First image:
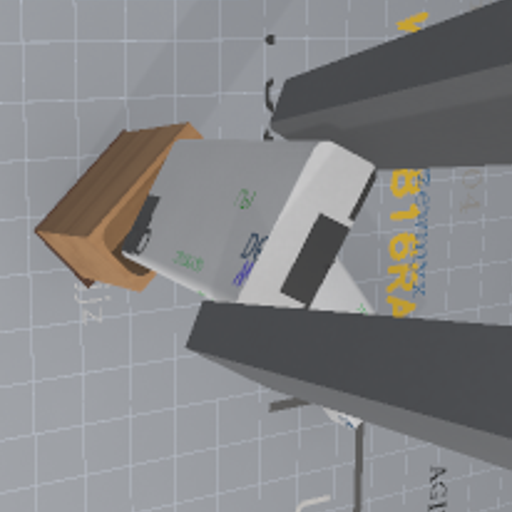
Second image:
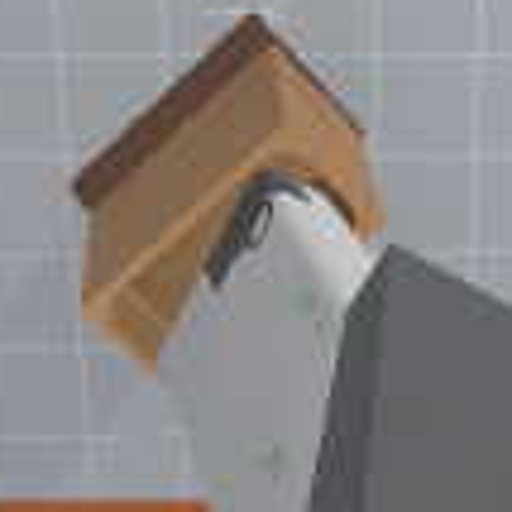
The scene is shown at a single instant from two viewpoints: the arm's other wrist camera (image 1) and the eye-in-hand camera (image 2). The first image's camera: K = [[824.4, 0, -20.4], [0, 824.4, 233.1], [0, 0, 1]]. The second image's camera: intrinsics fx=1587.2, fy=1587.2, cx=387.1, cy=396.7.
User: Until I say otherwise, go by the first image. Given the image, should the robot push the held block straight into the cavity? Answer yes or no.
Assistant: No. Swing the held block's back end 4° toward the top of the picture and 9° further from the camera, pivoting on its tip. Turn it 18° clockwise, as seen from its back end. Then push it straight in.
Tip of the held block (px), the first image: [168, 205]
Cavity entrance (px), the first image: [165, 206]
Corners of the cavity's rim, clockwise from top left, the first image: [189, 131], [231, 177], [141, 283], [95, 237]
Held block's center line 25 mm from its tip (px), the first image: [221, 218]
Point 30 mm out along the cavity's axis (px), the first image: [254, 210]
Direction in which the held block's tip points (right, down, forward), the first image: [-0.11, -0.12, 0.99]
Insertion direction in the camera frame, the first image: [-0.26, -0.05, 0.96]
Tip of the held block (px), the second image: [243, 283]
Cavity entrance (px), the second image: [232, 267]
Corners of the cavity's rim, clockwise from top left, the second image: [96, 311], [286, 138], [369, 222], [182, 386]
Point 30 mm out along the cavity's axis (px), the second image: [241, 398]
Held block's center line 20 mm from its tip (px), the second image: [282, 357]
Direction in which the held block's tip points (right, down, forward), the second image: [-0.27, -0.42, 0.87]
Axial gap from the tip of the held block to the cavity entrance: 3.5 mm
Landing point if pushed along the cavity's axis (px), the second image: [241, 270]
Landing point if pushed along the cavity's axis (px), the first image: [160, 205]
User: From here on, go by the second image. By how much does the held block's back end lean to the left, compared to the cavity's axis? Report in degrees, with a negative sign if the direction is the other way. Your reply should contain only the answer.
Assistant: -9
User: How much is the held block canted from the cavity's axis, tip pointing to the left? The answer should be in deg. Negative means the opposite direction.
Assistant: 9
